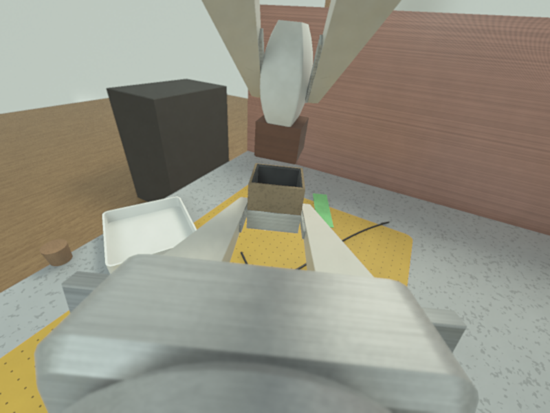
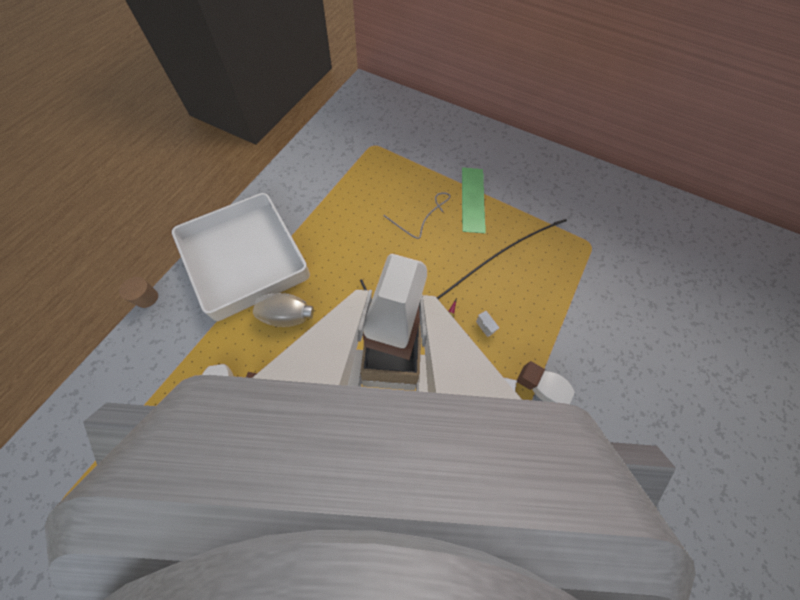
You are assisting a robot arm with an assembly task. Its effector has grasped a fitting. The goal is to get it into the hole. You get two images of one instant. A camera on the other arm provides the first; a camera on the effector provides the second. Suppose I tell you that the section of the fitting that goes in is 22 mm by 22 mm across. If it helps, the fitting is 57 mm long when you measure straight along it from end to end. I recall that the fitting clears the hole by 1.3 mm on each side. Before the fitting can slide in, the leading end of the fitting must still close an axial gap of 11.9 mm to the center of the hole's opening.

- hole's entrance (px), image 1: x=278, y=174
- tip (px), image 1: x=280, y=153
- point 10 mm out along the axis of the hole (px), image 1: x=279, y=157
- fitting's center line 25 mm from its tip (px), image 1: x=285, y=104
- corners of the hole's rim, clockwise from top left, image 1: x=258, y=164, x=299, y=168, x=300, y=186, x=253, y=181
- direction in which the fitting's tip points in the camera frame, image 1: [-0.09, 0.81, 0.58]
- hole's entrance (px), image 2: x=392, y=345
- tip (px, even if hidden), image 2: x=393, y=332
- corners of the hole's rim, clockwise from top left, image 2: x=370, y=321, x=417, y=325, x=415, y=370, x=365, y=366
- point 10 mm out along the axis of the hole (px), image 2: x=393, y=338
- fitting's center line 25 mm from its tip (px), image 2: x=395, y=313
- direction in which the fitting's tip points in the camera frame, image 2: [-0.05, 0.41, 0.91]
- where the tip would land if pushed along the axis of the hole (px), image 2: x=392, y=341
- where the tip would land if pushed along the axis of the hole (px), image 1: x=277, y=173

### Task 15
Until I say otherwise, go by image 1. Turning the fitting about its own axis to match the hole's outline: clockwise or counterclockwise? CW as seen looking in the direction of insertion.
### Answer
counterclockwise

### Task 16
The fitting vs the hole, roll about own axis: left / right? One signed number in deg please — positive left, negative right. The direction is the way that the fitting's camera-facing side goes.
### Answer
12

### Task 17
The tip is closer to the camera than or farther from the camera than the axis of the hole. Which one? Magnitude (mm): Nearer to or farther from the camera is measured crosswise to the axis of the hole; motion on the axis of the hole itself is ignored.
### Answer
2 mm farther

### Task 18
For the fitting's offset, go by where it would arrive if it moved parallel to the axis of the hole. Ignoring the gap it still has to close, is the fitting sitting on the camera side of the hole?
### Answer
No

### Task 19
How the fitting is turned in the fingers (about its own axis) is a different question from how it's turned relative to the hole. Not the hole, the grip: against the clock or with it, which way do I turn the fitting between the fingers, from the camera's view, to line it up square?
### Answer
against

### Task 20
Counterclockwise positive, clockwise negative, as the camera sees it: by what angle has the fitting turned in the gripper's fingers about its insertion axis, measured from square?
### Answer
-12°

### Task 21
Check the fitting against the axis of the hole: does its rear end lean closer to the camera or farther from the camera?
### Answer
closer
